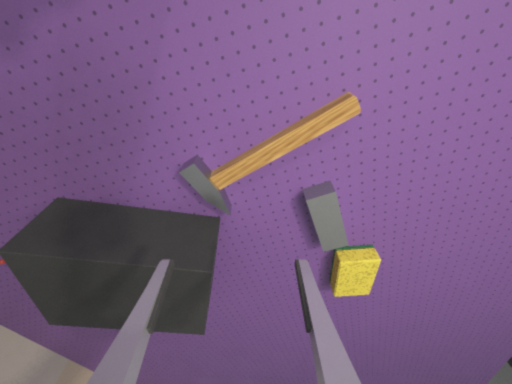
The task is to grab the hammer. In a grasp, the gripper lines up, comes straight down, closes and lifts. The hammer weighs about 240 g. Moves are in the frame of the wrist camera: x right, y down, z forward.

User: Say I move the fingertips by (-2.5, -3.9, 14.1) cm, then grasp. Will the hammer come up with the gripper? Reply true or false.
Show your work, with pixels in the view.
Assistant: Open fingertips: (194, 194) and (254, 195)
Their height above the table: 1.0 cm
Way in: clear.
The fingers overlap it by 1.0 cm from their tips.
Width at the pads: 2.3 cm
Once gripped, the pads press on it about 15° from head-on.
Weight: about 240 g
Center of mass: (215, 179), 2.2 cm horizontally from the middle of where it's gripped
The pads can hold that.
Answer: true

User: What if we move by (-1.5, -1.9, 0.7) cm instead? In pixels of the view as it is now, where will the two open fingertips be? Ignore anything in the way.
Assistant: (155, 228) and (270, 228)

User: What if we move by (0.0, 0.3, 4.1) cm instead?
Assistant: (192, 249) and (285, 249)

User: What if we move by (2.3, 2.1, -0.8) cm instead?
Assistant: (210, 302) and (337, 301)

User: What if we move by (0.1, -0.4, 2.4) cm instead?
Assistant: (186, 245) and (289, 245)
